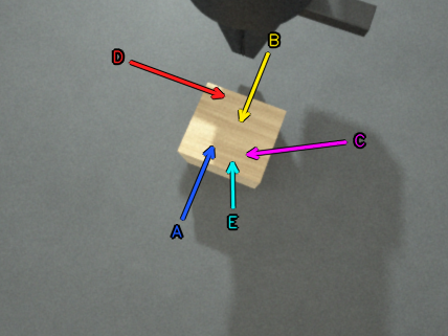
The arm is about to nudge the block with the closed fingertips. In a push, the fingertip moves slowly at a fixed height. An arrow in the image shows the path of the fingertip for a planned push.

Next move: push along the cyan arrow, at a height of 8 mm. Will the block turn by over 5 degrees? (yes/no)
no

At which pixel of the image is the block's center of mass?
[232, 138]

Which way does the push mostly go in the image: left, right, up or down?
up

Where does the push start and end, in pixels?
From [233, 207] to [232, 163]
